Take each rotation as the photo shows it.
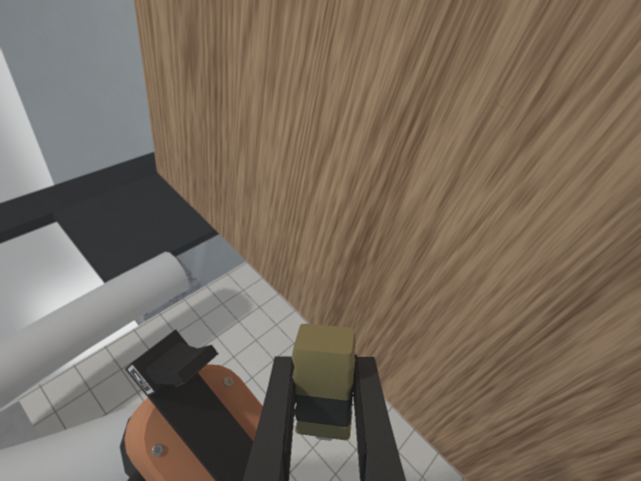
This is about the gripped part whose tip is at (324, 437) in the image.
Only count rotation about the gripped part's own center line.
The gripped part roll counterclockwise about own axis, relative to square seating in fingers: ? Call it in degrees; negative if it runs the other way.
-8.0
